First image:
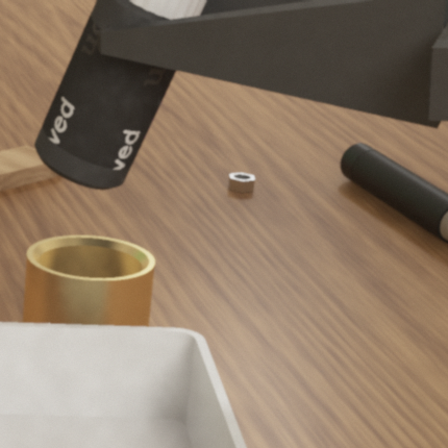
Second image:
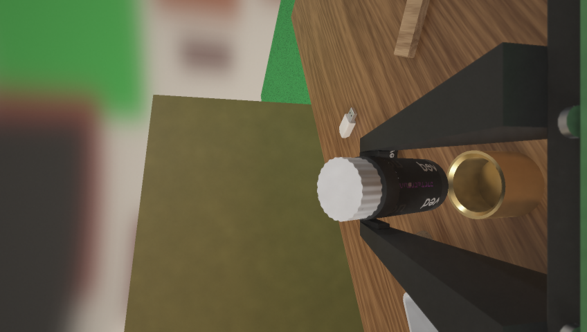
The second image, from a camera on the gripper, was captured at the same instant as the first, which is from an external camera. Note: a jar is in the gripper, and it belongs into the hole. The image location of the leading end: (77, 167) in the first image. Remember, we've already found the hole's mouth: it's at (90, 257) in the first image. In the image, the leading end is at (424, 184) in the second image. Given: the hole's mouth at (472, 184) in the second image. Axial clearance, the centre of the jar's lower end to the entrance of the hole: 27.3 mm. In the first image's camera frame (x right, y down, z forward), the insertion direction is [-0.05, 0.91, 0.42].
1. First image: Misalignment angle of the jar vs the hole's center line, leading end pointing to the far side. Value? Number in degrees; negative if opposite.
5
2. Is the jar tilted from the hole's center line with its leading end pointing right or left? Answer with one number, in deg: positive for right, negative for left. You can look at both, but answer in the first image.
-19
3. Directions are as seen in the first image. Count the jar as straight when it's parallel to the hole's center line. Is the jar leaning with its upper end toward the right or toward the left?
Its upper end is leaning toward the right.
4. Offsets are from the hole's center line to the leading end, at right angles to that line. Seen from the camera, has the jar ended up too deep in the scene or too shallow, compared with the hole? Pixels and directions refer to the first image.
Too deep
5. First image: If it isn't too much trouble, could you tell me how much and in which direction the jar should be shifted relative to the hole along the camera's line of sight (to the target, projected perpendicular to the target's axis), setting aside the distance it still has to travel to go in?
1.7 mm toward the camera
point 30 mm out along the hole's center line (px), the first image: (98, 161)
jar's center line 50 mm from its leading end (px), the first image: (145, 16)
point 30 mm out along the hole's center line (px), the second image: (428, 185)
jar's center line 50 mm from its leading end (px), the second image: (365, 187)
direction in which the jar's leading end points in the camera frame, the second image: [0.81, 0.01, 0.59]
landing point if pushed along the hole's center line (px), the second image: (462, 184)
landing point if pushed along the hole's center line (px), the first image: (70, 253)
